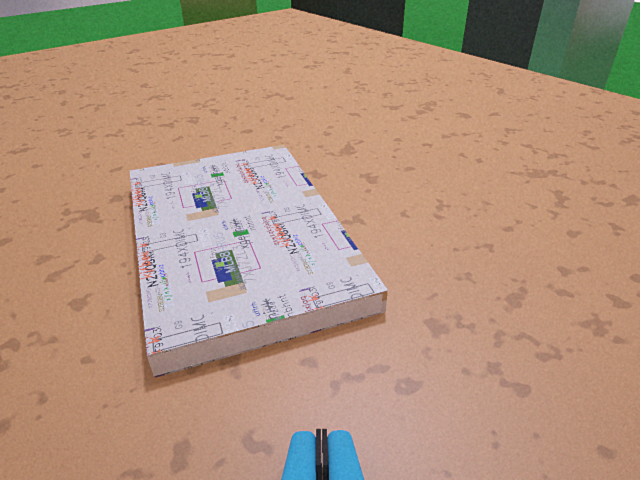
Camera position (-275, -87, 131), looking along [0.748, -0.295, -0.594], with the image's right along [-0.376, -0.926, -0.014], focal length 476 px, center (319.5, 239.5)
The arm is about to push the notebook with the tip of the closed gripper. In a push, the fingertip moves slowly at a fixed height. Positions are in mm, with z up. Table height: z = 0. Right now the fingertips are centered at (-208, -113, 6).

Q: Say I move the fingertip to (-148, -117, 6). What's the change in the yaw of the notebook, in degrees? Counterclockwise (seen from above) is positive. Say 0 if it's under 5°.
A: 0
